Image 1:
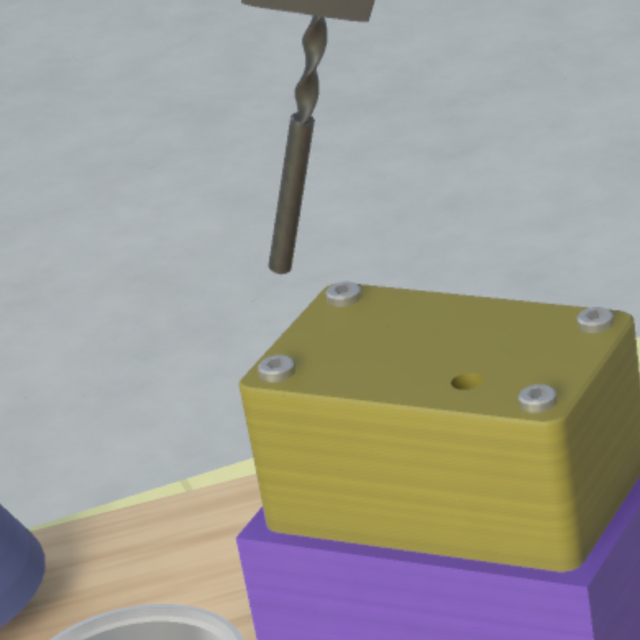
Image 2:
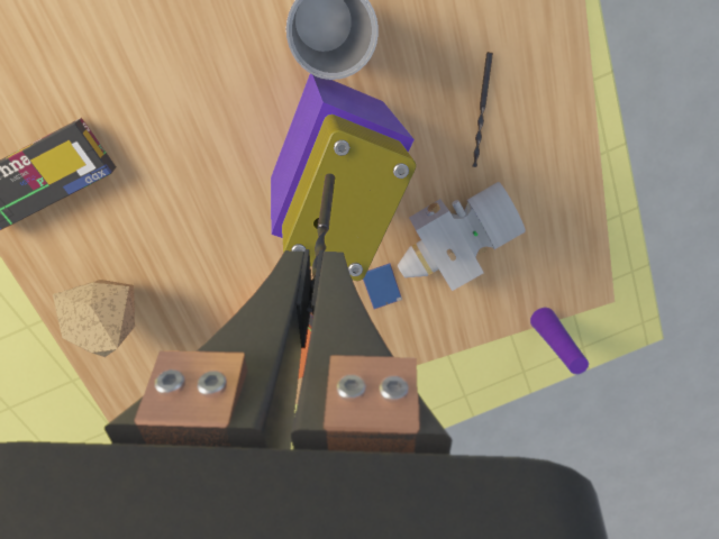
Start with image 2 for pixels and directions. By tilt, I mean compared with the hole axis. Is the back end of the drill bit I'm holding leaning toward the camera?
No.
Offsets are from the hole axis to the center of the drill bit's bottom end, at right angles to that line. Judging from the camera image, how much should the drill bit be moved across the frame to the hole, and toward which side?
7.5 mm toward the left
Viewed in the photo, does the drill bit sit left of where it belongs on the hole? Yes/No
No
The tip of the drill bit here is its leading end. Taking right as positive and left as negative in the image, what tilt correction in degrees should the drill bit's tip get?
-13°
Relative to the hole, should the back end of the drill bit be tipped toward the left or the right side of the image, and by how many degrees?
Toward the right side, 13 degrees
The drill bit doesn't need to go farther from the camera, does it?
Yes, it does.
